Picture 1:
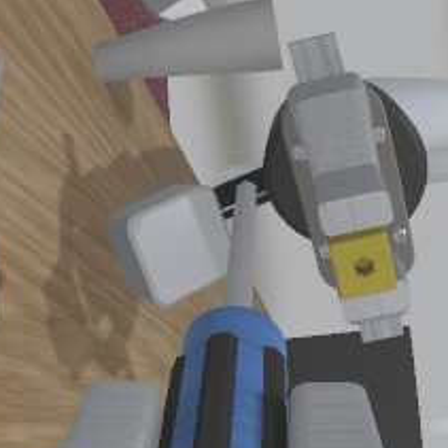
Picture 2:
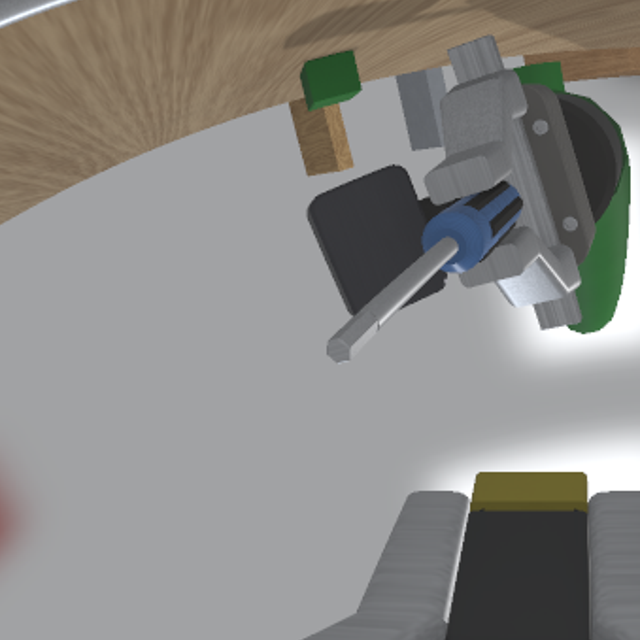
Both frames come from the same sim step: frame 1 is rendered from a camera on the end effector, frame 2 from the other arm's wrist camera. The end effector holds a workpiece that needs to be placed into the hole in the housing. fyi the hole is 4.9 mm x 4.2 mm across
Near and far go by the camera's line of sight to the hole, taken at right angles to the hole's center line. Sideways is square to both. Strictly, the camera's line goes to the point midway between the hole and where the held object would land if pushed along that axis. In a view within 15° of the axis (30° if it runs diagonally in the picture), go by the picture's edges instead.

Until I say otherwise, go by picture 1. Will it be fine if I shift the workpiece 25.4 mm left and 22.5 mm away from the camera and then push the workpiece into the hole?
No. That move goes the wrong way. Tilt the workpiece's tail end 2° left and 7° towards the camera, pivoting on its tip. Turn it 15° counterclockwise, as seen from its tail end. Move the workpiece 25.4 mm right and 22.5 mm away from the camera. Then push it straight in.
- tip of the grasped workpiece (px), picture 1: x=246, y=189
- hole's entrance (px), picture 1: x=363, y=267
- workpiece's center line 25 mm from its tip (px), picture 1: x=242, y=246
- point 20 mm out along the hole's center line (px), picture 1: x=370, y=305
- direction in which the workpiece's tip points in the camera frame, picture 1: [0.05, -0.62, 0.78]
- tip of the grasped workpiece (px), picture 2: x=337, y=351
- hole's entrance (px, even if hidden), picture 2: x=533, y=509
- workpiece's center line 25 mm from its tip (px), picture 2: x=401, y=289
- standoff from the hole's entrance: 11.0 mm
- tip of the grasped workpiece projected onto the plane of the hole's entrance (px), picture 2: x=310, y=391
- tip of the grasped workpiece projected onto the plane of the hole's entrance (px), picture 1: x=250, y=176
